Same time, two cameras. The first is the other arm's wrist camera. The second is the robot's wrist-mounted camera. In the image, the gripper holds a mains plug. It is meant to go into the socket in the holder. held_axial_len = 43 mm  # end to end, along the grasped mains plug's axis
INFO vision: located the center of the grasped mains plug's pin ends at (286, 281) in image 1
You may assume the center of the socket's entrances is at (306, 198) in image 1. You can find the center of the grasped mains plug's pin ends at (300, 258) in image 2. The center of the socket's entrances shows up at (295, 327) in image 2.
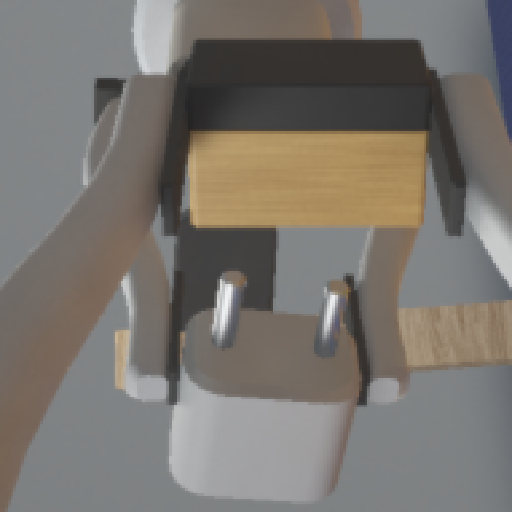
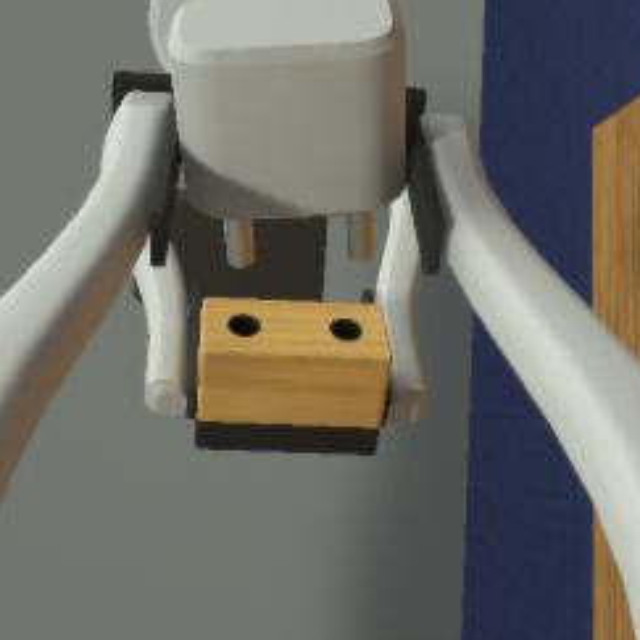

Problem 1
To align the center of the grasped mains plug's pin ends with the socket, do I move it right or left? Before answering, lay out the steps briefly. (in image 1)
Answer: Leading end at (286, 281), socket at (306, 198)
Gap along the axis ≈ 28.3 mm
Pushed straight in, it lands at (287, 144)
Its miss has a component of 19.6 px left
Scale that way ≈ 6.19 px/mm
Offset = 19.6 / 6.19 = 3.2 mm
Answer: Right

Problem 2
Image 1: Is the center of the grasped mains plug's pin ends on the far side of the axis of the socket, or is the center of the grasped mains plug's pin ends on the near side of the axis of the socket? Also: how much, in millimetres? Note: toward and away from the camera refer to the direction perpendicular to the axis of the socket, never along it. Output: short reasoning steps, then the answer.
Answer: Leading end at (286, 281), socket at (306, 198)
Gap along the axis ≈ 28.3 mm
Pushed straight in, it lands at (287, 144)
Its miss has a component of 53.6 px to the far side
Scale that way ≈ 3.32 px/mm
Offset = 53.6 / 3.32 = 16.1 mm
Answer: 16.1 mm to the far side

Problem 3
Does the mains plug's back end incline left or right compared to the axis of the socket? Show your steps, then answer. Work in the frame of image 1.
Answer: Leading end at (286, 281)
30 mm back along its center line: (262, 406)
If it were straight, that would be at (285, 408)
The difference has a component of 23.5 px left
At about 5.22 px/mm, that's 23.5 / 5.22 = 4.5 mm
Its back end leans asin(4.5 / 30) = 9° that way, so its leading end points right
Answer: Left

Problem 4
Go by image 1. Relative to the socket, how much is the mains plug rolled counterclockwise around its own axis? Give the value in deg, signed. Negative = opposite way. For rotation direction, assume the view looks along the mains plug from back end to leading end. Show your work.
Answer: Across its leading end, its midline runs from (222, 275) to (349, 286)
Matched to the socket, that would run from (222, 273) to (349, 288)
So it's rolled about 3° clockwise
Answer: -3
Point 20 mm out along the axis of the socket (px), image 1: (304, 302)
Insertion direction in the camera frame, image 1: [0.00, -0.91, -0.42]
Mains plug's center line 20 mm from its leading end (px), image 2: (293, 152)
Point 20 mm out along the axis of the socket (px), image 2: (305, 239)
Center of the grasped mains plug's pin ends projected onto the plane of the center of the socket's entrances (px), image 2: (284, 391)
